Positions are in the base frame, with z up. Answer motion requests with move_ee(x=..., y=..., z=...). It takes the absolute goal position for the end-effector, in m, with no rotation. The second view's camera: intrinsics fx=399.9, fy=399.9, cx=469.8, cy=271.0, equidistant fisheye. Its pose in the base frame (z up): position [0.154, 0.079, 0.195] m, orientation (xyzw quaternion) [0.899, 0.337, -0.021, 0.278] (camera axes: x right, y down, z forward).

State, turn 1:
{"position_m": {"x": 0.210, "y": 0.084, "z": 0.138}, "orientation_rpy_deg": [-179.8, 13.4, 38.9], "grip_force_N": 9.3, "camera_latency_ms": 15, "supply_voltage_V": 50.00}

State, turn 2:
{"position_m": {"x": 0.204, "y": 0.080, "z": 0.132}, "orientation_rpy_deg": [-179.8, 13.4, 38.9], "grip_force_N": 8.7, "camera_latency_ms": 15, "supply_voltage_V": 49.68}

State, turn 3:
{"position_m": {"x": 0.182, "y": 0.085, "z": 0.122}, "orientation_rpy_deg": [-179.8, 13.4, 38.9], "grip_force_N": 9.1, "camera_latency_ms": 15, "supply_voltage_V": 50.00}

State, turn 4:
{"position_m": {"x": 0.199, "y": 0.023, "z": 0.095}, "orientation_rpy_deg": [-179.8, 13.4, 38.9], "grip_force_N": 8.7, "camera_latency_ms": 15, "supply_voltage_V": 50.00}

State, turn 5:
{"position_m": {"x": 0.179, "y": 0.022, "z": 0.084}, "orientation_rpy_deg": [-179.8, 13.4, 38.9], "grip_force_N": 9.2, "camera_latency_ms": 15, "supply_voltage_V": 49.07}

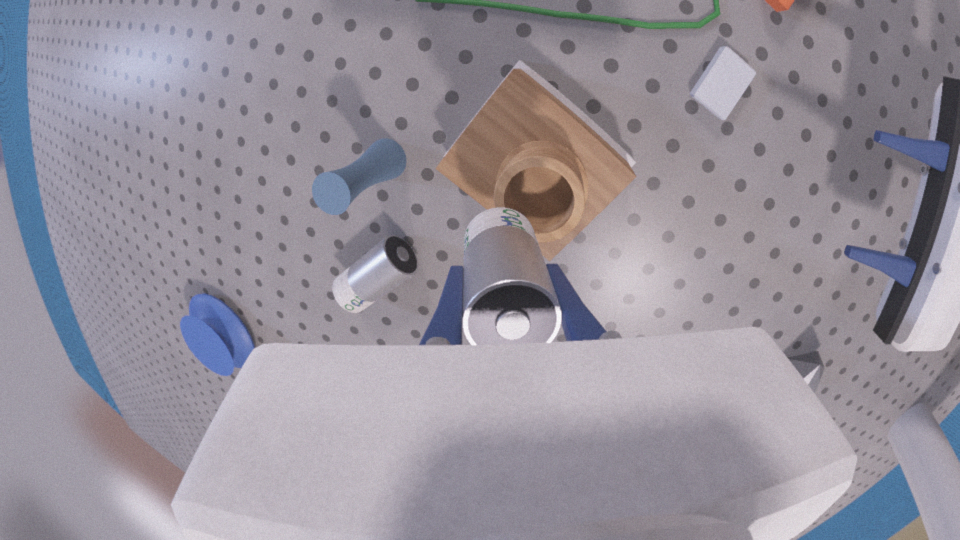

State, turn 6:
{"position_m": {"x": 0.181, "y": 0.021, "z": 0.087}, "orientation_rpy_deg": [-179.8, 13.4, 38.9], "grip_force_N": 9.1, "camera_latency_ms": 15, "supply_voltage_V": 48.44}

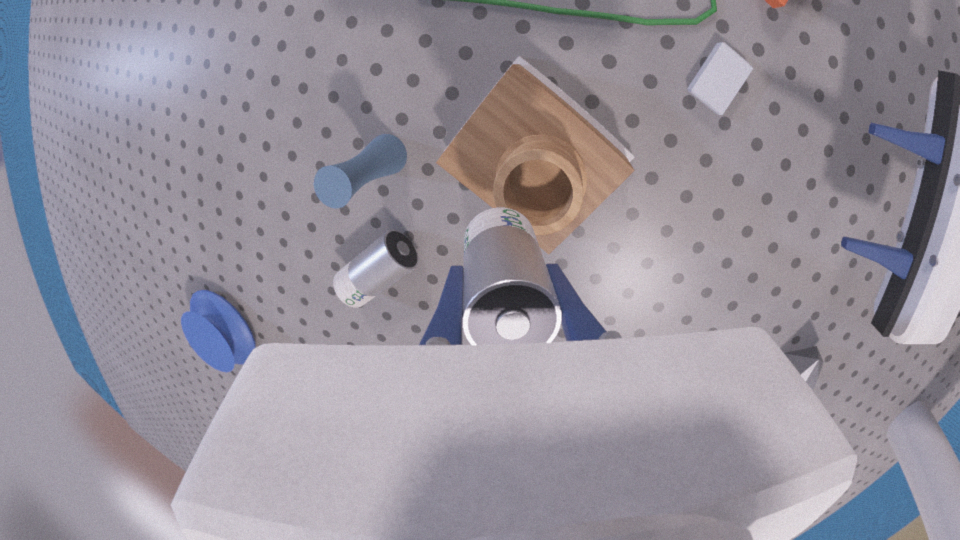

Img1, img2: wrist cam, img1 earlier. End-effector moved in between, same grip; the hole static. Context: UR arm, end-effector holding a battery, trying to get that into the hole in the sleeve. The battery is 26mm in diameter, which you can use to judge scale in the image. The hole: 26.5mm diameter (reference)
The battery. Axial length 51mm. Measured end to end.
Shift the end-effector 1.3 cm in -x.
move_ee(x=0.168, y=0.021, z=0.087)
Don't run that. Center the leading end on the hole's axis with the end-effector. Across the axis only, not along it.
move_ee(x=0.181, y=0.040, z=0.087)
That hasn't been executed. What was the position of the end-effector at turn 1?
{"x": 0.210, "y": 0.084, "z": 0.138}
